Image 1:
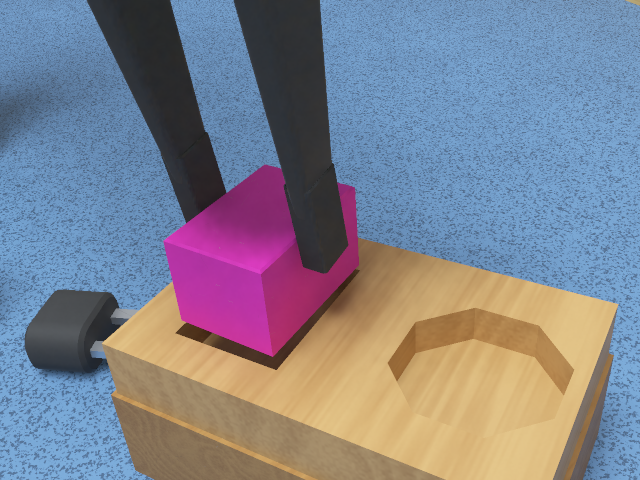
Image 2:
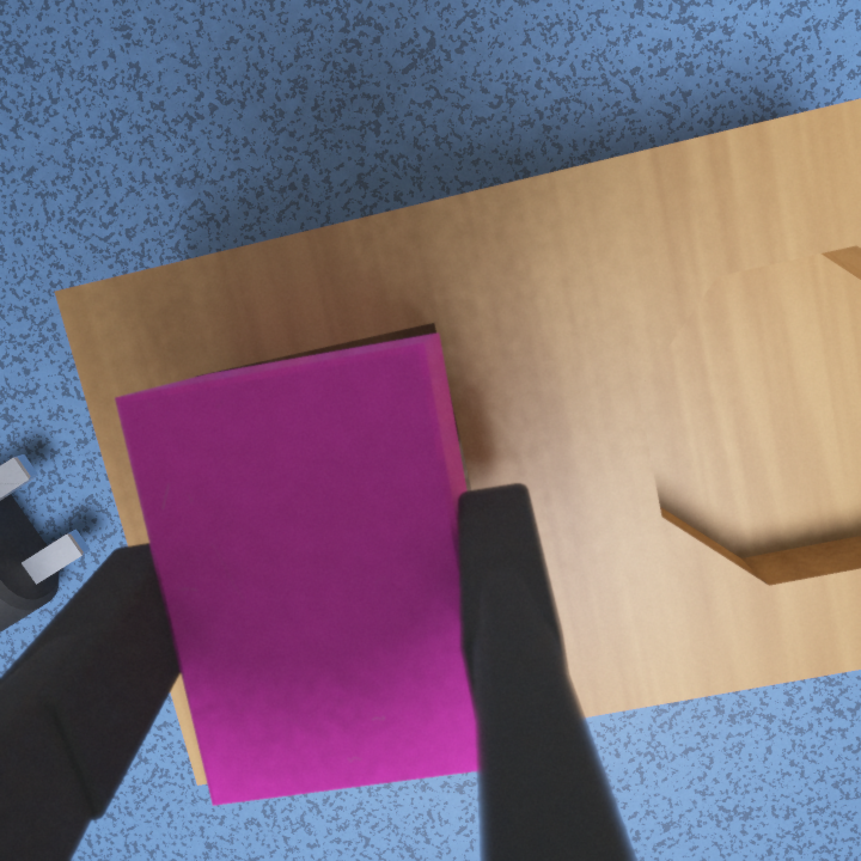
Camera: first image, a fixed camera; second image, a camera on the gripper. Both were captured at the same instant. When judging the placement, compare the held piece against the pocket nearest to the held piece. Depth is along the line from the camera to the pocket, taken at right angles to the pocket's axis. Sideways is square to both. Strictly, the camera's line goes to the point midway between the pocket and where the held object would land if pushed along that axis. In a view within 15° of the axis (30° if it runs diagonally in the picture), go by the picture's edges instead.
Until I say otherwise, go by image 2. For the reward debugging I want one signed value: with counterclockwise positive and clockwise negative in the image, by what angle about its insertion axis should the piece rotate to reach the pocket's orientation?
2°
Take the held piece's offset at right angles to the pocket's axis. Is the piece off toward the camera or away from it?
toward
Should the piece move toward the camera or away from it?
away
